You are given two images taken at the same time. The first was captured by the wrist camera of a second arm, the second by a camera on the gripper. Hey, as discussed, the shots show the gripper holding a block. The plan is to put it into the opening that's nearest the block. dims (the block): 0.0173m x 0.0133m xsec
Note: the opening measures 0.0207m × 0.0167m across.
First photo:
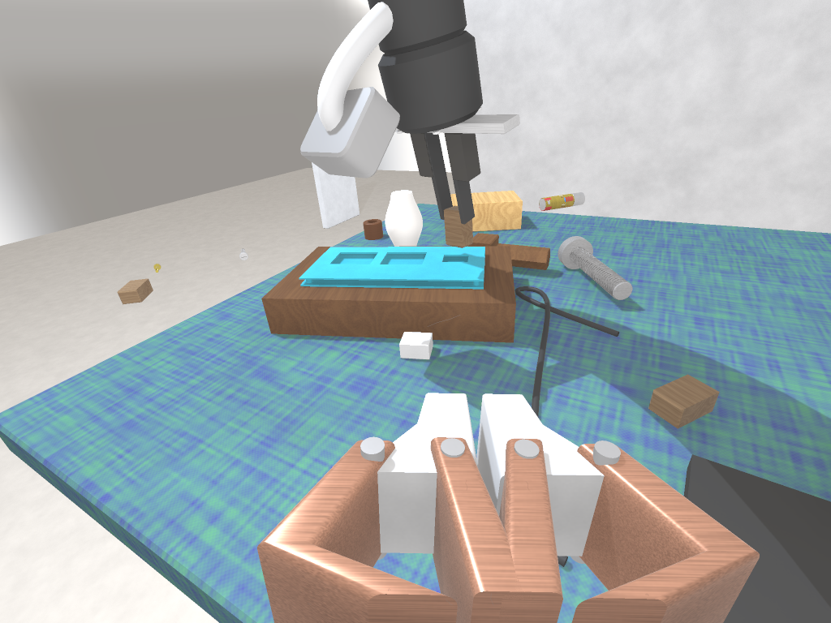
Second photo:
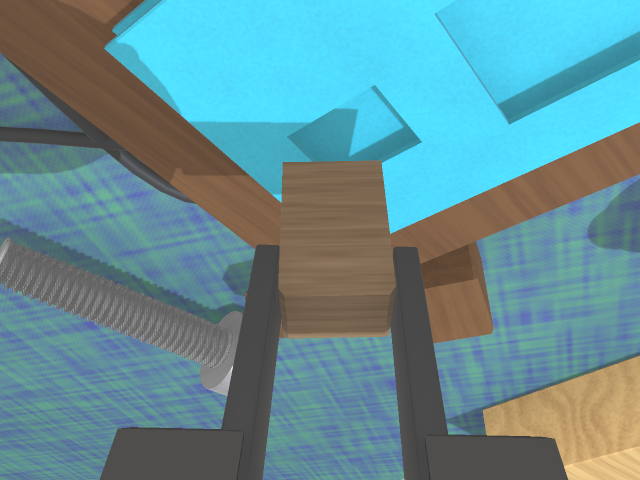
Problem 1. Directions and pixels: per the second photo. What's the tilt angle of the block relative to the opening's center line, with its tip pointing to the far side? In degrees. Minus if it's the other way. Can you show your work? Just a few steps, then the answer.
If it were straight, the block would be seen about 45° from end-on
It's seen about 44° from end-on
Its rear end leans 45 - 44 = 1° to the near side, so its tip points to the far side
Answer: 1

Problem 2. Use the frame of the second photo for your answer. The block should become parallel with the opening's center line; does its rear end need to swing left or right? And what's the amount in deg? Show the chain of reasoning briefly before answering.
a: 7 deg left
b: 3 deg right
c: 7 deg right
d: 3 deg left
Tip at (331, 184)
20 mm back along its center line: (335, 271)
If it were straight, that would be at (329, 271)
The difference has a component of 5.5 px right
At about 6.14 px/mm, that's 5.5 / 6.14 = 0.9 mm
Its rear end leans asin(0.9 / 20) = 3° that way, so its tip points left
Answer: d

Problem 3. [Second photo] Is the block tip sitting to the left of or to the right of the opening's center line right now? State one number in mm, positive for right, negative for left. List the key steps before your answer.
Tip at (331, 184), opening at (354, 139)
Gap along the axis ≈ 12.5 mm
Pushed straight in, it lands at (332, 140)
Its miss has a component of 21.6 px left
Scale that way ≈ 5.09 px/mm
Offset = 21.6 / 5.09 = 4.2 mm
Answer: -4.2

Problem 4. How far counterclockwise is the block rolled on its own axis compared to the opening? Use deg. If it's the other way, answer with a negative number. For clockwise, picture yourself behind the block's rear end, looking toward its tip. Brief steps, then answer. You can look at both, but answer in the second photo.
Across its tip, its midline runs from (289, 185) to (373, 184)
Matched to the opening, that would run from (299, 203) to (366, 165)
So it's rolled about 37° clockwise
Answer: -37
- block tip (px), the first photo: (459, 244)
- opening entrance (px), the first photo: (455, 258)
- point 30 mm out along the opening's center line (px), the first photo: (455, 222)
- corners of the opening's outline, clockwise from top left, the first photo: (444, 254), (468, 254), (467, 261), (442, 261)
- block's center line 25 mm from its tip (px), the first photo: (457, 213)
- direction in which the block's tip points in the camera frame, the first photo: [0.10, 0.89, 0.45]
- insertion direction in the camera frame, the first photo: [0.06, 0.88, 0.48]
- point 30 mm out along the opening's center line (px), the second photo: (355, 259)
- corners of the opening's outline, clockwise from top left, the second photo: (286, 136), (374, 84), (422, 142), (337, 186)
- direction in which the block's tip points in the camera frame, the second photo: [-0.01, -0.75, 0.66]
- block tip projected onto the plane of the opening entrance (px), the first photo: (459, 259)
